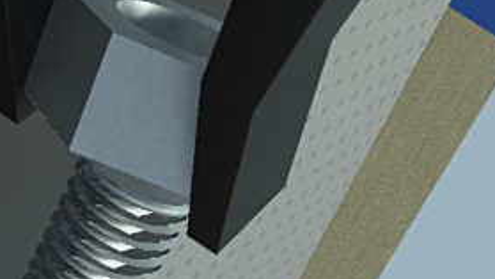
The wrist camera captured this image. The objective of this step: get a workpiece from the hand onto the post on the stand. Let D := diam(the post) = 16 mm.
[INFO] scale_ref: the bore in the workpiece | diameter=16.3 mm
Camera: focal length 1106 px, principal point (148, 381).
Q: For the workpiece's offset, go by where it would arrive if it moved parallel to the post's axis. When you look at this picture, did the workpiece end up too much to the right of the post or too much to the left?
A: left
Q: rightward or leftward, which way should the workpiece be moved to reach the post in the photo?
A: rightward
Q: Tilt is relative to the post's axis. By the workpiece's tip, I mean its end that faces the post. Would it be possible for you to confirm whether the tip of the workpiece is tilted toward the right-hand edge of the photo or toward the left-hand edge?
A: It is tilted toward the right-hand edge.
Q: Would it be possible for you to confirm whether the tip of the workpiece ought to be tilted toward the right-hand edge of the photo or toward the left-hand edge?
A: It ought to be tilted toward the left-hand edge.
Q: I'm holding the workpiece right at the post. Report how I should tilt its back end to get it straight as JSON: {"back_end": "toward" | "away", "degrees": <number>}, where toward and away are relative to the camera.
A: {"back_end": "toward", "degrees": 2}
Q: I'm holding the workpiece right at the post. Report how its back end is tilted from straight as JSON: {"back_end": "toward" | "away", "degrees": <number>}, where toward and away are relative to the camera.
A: {"back_end": "away", "degrees": 2}
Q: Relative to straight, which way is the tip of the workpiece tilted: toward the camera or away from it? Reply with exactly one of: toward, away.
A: toward
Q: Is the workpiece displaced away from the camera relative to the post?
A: No
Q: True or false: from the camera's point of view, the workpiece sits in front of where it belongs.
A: True
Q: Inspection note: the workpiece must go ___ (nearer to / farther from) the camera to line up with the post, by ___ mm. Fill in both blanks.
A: Farther from, 4 mm
